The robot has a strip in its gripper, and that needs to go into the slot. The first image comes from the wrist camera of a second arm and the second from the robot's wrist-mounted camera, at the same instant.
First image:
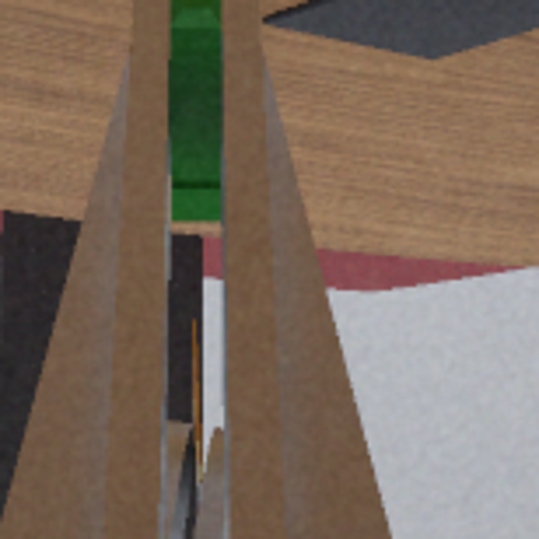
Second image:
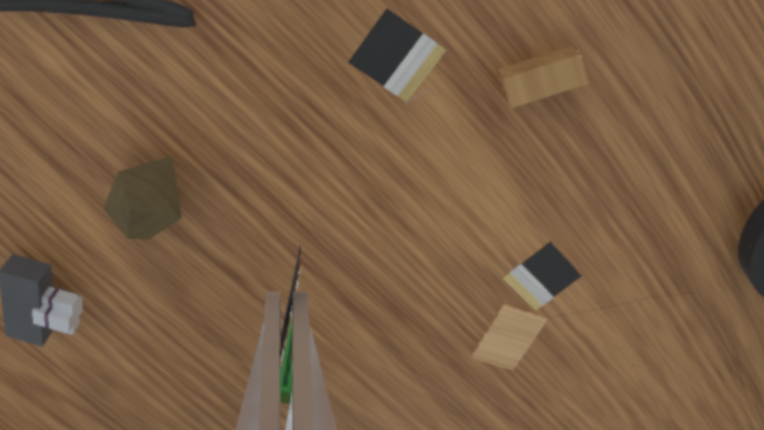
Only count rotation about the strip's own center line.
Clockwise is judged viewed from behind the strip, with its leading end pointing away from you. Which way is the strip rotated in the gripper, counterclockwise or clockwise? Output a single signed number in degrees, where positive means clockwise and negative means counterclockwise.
+11
